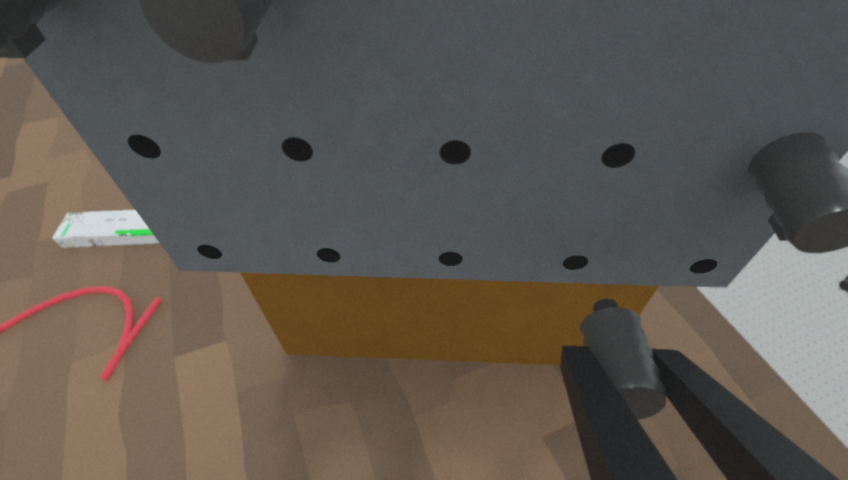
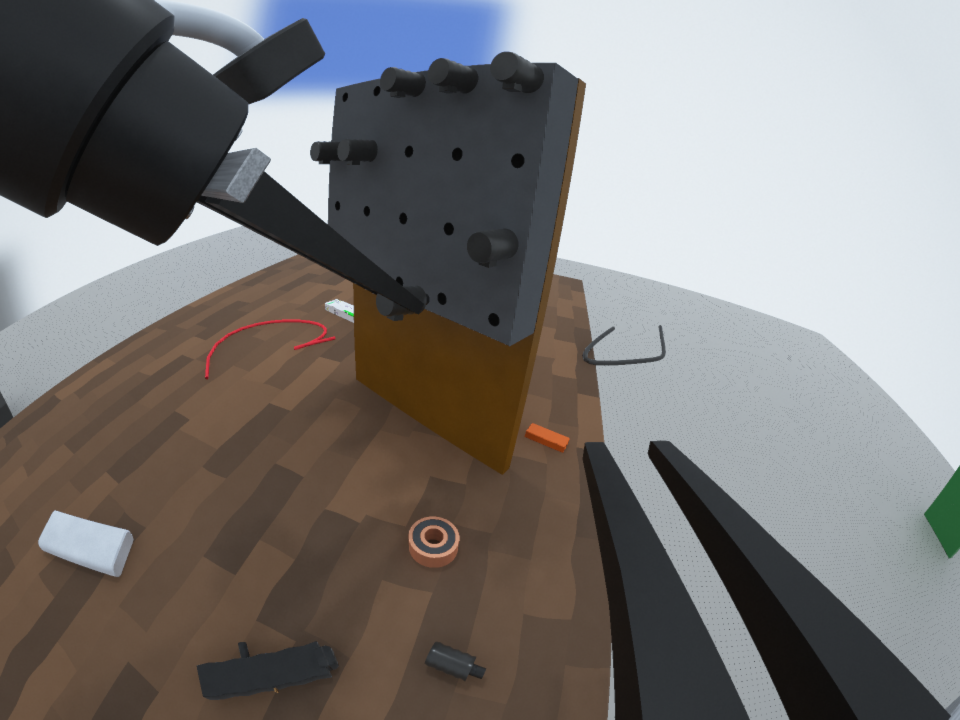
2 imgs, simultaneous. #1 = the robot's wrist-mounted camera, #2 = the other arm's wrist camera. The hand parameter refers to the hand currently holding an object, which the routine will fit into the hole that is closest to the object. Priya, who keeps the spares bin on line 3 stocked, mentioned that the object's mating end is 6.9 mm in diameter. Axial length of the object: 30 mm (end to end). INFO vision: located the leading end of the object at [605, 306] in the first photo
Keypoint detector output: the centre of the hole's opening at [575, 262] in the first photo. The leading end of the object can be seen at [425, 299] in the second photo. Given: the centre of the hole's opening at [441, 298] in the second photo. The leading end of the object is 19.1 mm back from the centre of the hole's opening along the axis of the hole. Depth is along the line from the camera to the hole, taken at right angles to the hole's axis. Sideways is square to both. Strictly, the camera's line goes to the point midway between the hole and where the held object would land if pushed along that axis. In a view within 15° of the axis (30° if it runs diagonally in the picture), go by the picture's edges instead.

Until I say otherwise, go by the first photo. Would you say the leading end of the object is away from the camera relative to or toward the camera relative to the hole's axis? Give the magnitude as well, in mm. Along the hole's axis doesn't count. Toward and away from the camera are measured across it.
Toward, 3.6 mm
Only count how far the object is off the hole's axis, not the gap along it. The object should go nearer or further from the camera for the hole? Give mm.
Further, 3.6 mm.
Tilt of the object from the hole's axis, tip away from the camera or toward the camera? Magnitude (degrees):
Away, 10 degrees
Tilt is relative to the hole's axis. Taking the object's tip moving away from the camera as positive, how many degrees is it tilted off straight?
10°
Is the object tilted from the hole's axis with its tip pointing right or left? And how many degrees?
Left, 2 degrees
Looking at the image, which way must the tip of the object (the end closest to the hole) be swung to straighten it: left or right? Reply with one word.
right
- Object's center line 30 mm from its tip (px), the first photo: [631, 404]
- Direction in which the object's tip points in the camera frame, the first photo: [0.09, -0.65, 0.76]
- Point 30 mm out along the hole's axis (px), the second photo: [406, 310]
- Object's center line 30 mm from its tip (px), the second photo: [384, 301]
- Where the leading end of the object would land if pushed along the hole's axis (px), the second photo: [447, 292]
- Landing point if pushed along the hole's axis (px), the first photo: [592, 252]
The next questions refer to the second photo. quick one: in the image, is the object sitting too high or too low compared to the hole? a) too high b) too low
a
